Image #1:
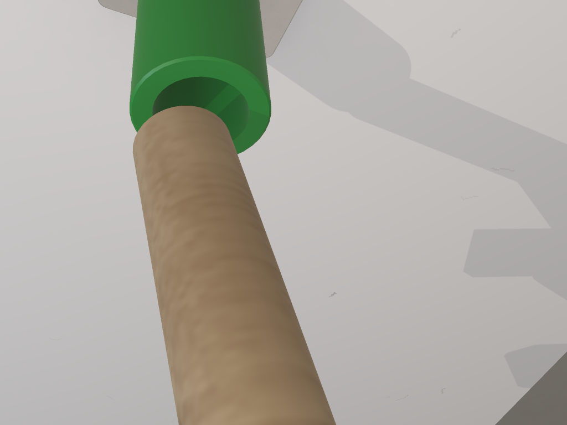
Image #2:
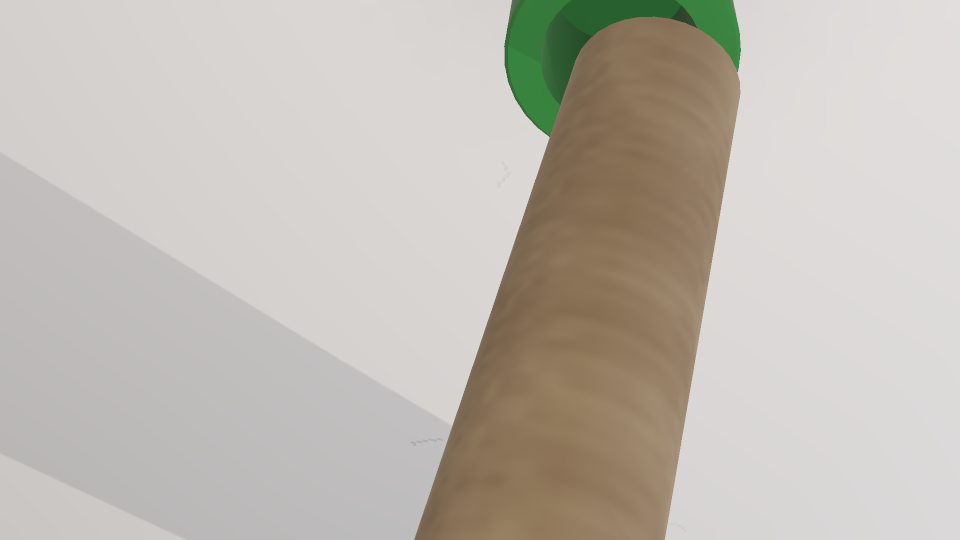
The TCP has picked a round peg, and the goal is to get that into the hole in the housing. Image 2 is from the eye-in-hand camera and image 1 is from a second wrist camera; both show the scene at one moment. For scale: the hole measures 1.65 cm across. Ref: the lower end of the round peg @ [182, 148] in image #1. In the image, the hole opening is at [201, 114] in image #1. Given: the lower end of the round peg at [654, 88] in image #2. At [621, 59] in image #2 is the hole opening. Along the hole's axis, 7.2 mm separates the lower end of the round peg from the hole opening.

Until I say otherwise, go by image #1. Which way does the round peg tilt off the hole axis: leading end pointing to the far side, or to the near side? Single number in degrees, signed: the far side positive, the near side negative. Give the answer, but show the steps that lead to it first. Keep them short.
If it were straight, the round peg would be seen about 45° from end-on
It's seen about 35° from end-on
Its back end leans 45 - 35 = 10° to the near side, so its leading end points to the far side
Answer: 10
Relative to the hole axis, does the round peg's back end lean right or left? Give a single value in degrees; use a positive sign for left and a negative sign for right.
-9
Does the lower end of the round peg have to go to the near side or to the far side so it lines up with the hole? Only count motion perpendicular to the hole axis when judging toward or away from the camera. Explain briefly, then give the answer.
Image #1: leading end at [182, 148], hole at [201, 114]
Image #2: leading end at [654, 88], hole at [621, 59]
Let g be the gap along the axis, d the offset away from image #1's camera, and s the offset to the right in image #1
s ≈ -3.1 mm
In image #1 it looks 5.5 mm out along the axis: 0.67 g + 0.74 d + 0.01 s = 5.5
In image #2 it looks 2.9 mm out along the axis: 0.45 g - 0.88 d - 0.14 s = 2.9
Solving: g = 7.3 mm, d = 0.9 mm
Answer: Near side
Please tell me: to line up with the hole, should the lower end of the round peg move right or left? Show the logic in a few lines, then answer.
Leading end at [182, 148], hole at [201, 114]
Gap along the axis ≈ 7.2 mm
Pushed straight in, it lands at [183, 118]
Its miss has a component of 18.2 px left
Scale that way ≈ 5.9 px/mm
Offset = 18.2 / 5.9 = 3.1 mm
Answer: Right
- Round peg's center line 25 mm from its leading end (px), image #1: [209, 249]
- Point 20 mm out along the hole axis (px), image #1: [202, 203]
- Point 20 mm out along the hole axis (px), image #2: [622, 162]
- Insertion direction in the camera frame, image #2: [0.09, -0.60, 0.79]
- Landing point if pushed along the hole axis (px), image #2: [652, 54]
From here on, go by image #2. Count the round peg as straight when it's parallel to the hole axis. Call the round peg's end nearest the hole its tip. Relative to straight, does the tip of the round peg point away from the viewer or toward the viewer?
toward
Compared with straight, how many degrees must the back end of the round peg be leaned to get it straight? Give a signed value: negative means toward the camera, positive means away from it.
-9°
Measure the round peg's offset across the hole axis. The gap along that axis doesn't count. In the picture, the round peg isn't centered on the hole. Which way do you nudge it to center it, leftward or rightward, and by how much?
Leftward, 3.2 mm
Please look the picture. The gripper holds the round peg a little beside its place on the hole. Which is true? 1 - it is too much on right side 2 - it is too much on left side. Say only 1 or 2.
1
